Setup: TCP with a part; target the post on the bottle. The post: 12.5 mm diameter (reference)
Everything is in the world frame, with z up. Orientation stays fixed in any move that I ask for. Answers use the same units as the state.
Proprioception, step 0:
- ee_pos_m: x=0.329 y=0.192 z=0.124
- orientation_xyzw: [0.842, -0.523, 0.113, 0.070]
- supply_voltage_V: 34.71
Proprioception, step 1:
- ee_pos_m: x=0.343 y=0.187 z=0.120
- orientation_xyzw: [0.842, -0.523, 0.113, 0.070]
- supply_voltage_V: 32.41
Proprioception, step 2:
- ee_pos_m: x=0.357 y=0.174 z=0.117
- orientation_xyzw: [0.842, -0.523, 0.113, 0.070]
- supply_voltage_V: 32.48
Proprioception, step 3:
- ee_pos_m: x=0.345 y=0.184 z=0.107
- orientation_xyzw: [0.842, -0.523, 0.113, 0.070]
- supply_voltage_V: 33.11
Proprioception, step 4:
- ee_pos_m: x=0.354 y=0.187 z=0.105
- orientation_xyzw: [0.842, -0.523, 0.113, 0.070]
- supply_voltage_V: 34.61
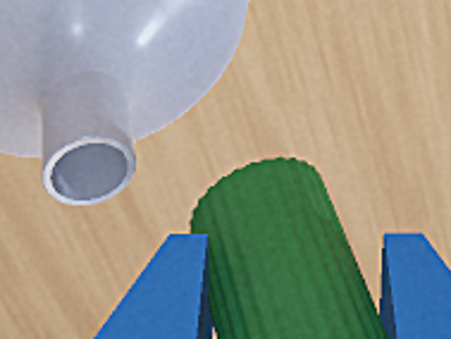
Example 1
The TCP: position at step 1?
x=0.343 y=0.187 z=0.120
